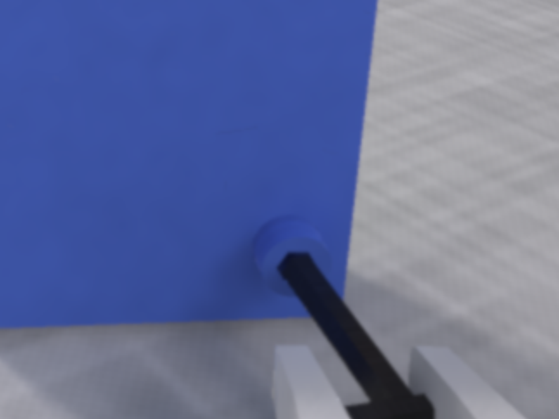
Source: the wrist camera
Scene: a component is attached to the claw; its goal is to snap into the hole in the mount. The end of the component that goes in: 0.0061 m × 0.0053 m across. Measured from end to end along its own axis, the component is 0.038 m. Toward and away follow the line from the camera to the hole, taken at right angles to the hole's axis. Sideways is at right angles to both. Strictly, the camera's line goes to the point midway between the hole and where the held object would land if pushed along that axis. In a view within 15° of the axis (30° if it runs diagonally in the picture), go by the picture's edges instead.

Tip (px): (297,268)
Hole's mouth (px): (296,267)
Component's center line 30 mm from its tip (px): (387,393)
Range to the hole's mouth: 19.5 cm
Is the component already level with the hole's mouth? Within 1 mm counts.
Yes
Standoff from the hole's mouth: 0.6 mm
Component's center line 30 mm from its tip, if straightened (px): (356,391)
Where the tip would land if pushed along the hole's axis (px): (296,266)
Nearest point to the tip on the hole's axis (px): (297,269)
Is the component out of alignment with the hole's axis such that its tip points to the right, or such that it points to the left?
Left
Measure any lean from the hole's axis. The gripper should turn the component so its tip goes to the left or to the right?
So the tip goes to the right.
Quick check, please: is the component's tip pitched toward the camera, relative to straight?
Yes
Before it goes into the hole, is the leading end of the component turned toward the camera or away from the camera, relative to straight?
toward
